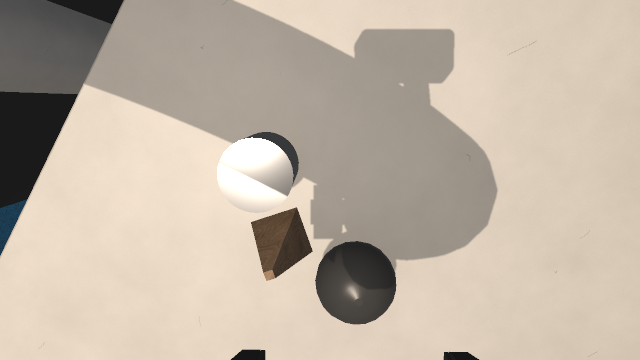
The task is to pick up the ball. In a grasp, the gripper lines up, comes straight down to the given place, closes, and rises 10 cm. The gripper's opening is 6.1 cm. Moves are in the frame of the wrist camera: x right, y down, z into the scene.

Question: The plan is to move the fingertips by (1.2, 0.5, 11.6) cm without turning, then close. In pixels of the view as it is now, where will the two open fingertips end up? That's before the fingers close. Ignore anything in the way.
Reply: (309, 282) and (403, 282)

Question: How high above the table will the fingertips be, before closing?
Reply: 3.3 cm

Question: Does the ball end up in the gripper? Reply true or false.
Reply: true

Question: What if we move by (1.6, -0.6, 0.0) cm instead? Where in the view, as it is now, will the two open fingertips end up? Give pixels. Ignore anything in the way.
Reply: (312, 341) and (490, 343)
